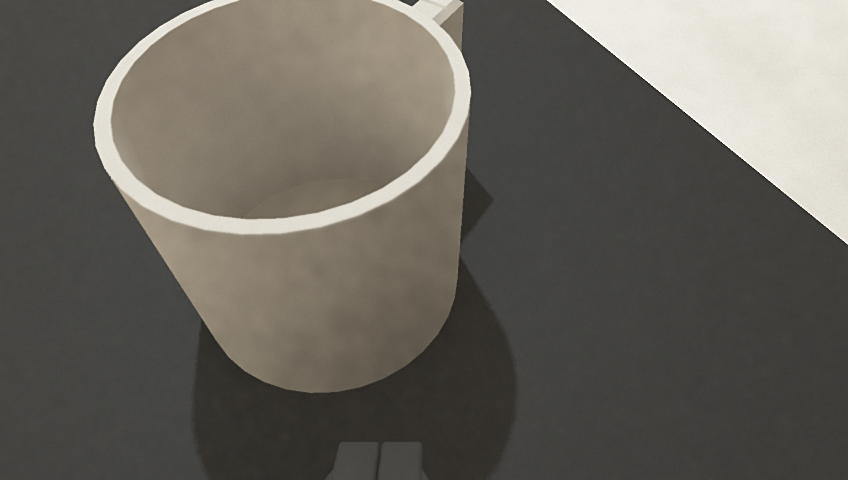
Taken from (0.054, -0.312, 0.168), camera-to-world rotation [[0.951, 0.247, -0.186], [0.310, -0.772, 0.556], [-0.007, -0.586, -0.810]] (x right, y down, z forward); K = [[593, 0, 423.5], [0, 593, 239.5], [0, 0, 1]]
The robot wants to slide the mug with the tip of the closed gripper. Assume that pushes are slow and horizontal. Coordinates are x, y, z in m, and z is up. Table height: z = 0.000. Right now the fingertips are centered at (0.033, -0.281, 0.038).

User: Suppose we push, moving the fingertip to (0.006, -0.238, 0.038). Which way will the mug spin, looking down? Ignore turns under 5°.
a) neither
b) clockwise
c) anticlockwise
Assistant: a

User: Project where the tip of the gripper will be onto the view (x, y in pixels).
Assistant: (341, 264)

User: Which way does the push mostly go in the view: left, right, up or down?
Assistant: up

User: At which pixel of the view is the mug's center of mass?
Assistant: (329, 199)
